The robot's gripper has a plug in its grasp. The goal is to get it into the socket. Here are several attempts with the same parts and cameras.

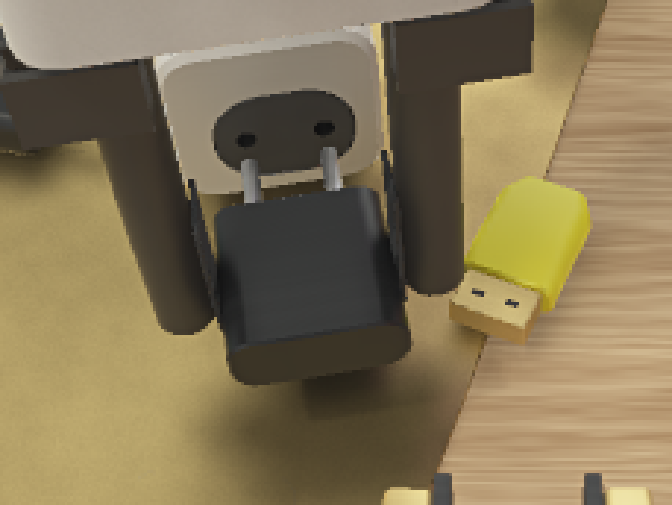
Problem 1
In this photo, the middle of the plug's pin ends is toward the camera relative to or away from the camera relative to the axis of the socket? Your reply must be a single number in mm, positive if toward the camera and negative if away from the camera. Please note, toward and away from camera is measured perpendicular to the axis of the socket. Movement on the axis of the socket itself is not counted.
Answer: 0

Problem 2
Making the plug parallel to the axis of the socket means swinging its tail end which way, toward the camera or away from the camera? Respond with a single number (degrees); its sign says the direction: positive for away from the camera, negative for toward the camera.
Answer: 0

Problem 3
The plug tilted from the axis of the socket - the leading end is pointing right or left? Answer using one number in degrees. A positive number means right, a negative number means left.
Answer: 0

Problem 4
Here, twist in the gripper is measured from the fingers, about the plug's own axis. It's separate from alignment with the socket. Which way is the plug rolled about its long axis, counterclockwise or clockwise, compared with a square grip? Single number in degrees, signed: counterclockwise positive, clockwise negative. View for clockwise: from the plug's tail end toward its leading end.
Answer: 0
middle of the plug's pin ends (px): (288, 157)
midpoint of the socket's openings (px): (285, 134)
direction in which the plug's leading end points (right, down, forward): [-0.23, -0.63, 0.74]
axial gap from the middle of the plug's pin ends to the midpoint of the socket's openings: 8 mm

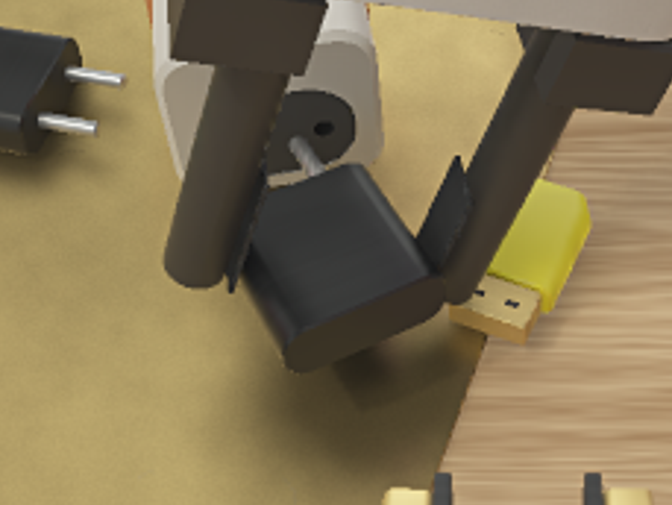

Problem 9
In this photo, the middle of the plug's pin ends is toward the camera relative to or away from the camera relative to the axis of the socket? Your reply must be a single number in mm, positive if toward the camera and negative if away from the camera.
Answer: -1

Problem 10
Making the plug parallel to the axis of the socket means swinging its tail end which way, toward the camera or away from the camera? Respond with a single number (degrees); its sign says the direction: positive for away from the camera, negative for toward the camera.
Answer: +1

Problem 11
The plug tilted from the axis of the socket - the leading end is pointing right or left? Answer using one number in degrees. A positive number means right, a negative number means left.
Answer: -18

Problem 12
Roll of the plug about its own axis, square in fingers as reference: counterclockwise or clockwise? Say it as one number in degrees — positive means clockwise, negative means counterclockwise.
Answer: -20
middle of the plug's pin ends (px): (260, 154)
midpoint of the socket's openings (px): (285, 134)
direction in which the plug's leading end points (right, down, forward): [-0.52, -0.55, 0.65]
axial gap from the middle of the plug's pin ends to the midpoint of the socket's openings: 4 mm

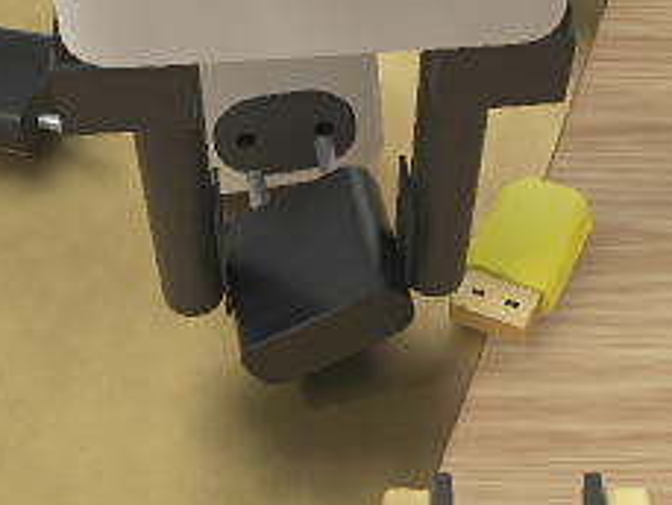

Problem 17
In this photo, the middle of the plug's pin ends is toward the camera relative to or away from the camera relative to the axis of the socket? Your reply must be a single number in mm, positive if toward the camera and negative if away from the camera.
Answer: -5

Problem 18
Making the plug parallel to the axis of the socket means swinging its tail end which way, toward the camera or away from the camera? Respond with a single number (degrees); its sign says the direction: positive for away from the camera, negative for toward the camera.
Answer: +3

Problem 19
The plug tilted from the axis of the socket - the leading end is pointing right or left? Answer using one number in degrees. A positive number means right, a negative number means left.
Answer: -2

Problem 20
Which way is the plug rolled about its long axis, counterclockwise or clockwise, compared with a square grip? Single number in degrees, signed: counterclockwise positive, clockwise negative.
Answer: +27
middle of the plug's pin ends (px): (288, 158)
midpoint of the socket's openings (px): (285, 134)
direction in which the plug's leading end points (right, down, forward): [-0.27, -0.58, 0.77]
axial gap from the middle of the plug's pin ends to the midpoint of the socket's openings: 3 mm

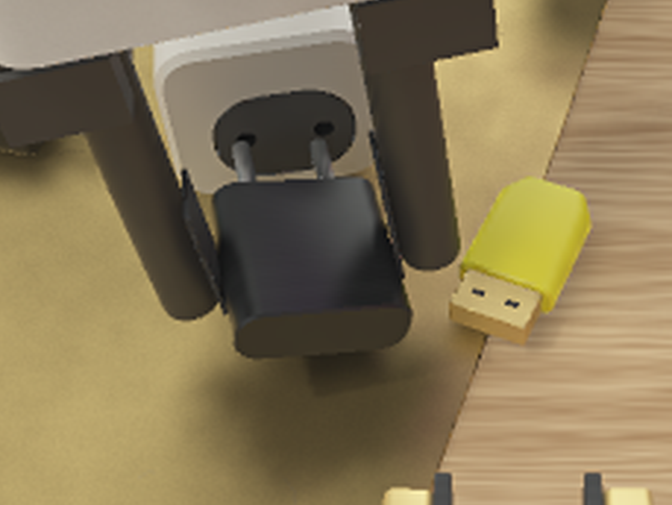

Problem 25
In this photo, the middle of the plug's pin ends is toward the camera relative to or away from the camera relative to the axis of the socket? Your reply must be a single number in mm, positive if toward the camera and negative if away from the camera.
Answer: -2

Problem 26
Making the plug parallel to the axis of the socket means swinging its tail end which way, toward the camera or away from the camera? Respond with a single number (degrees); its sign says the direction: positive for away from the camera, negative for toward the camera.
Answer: 0

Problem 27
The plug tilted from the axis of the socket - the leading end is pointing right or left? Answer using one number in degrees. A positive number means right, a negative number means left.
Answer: -4

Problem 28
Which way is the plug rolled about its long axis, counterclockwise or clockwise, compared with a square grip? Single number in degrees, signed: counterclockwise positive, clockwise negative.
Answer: -18
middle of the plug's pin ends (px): (279, 145)
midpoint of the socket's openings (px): (285, 134)
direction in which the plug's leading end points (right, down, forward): [-0.29, -0.62, 0.73]
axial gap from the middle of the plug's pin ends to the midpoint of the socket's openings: 1 mm

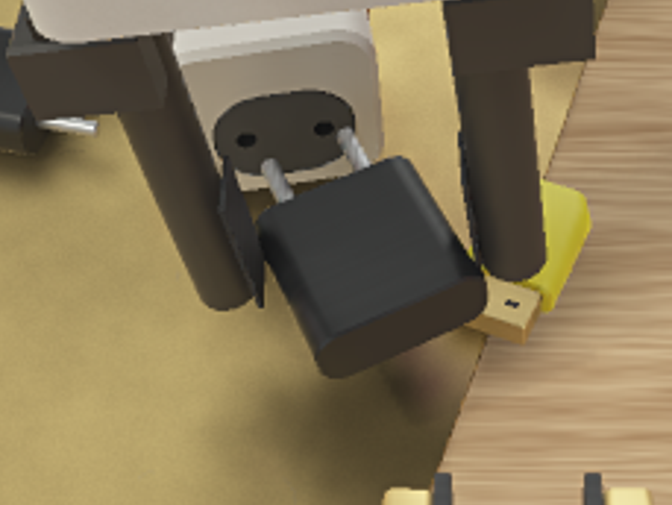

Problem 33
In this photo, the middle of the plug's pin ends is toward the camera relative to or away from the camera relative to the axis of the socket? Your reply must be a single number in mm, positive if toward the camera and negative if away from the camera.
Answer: +5

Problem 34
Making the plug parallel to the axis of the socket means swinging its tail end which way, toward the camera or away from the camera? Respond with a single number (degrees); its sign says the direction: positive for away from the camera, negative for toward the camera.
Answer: +1

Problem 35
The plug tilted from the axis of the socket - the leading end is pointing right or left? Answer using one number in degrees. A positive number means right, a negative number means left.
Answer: -14

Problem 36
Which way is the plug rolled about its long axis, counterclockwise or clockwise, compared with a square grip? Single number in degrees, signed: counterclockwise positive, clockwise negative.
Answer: 0
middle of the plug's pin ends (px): (306, 149)
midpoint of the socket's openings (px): (285, 134)
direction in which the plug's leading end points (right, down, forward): [-0.45, -0.56, 0.69]
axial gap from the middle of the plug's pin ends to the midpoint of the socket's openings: 10 mm

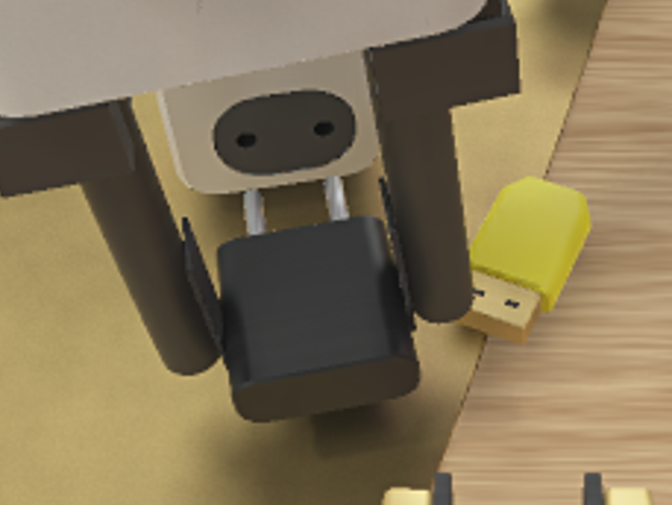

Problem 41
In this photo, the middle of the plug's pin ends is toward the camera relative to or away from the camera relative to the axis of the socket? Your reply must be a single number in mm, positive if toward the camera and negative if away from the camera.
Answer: 0

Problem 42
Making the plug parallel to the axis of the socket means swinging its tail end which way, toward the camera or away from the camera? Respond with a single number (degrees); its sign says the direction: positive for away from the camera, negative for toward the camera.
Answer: +1

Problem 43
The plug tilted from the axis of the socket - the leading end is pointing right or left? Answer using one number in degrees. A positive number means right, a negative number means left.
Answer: 0

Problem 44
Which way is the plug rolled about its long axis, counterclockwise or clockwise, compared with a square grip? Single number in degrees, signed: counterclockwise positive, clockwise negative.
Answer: -2
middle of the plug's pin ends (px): (292, 187)
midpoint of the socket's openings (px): (285, 134)
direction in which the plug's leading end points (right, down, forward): [-0.24, -0.61, 0.75]
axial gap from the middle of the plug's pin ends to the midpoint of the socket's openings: 17 mm

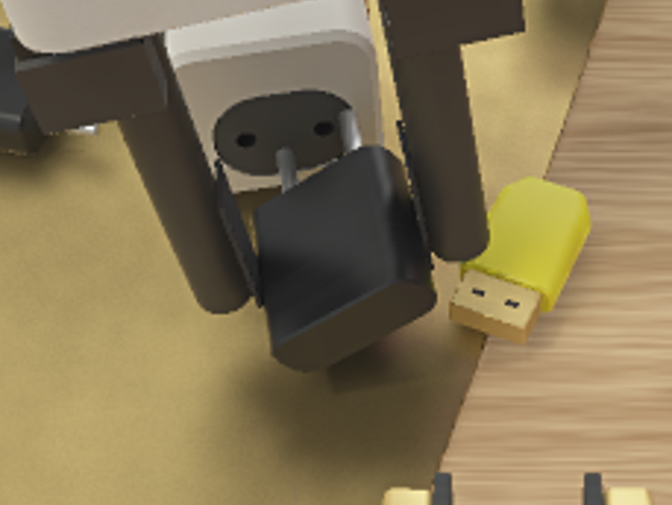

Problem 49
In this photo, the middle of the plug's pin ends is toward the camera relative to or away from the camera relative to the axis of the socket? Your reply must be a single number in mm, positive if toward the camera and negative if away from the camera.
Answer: 0

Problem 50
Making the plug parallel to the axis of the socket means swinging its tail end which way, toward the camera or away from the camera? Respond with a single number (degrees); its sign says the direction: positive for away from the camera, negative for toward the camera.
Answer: -2

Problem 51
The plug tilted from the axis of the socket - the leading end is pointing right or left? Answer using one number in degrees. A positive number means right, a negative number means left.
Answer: -1

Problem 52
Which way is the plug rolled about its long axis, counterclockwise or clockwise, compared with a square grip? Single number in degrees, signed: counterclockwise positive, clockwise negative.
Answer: +26
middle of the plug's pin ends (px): (315, 133)
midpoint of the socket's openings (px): (285, 134)
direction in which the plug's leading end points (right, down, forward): [-0.24, -0.65, 0.72]
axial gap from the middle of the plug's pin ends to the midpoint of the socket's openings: 1 mm
